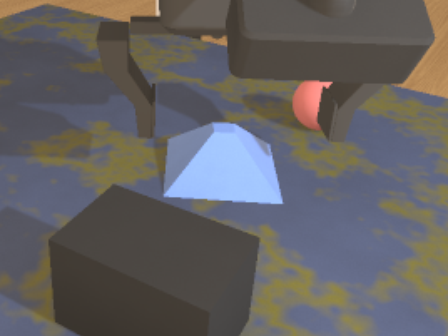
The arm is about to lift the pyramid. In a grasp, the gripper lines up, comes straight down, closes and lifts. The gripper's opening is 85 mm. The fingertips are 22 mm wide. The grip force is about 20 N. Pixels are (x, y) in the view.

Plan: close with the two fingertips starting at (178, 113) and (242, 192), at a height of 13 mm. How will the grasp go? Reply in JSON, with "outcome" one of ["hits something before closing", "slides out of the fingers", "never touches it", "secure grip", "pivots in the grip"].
{"outcome": "slides out of the fingers"}
